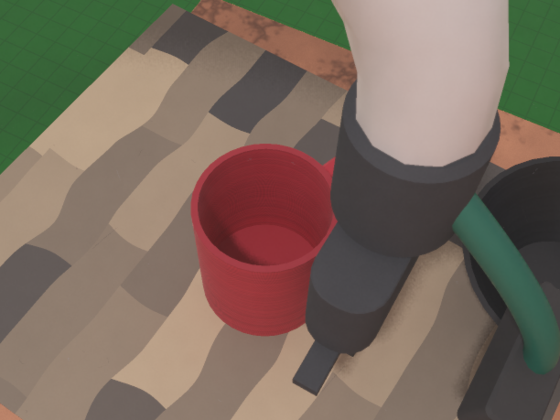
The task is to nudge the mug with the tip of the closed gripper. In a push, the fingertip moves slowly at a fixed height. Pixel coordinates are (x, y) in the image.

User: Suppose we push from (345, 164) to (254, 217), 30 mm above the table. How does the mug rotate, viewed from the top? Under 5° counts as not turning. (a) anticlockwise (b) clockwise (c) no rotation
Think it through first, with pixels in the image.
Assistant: In the image, it goes mostly left.
The center of mass is at (273, 243). Projected to the push's height, it's at (273, 248).
The push's line passes above the center of mass.
Pushing left, above the center of mass, turns it counterclockwise.
Answer: a
